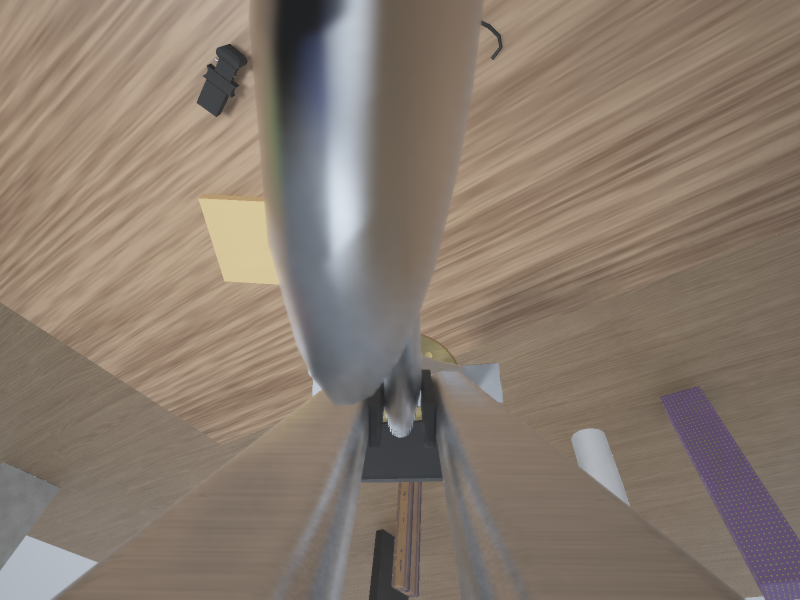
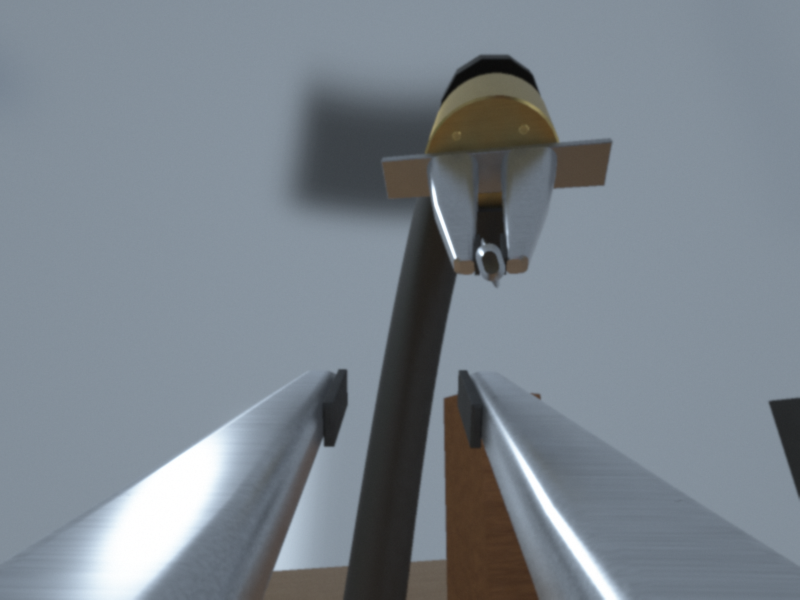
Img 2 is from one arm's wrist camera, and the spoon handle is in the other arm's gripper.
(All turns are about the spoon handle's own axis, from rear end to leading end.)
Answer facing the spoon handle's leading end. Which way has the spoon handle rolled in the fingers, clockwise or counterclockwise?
Counterclockwise

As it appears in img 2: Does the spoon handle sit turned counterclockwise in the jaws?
Yes

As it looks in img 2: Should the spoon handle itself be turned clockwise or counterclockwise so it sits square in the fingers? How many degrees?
16 degrees clockwise
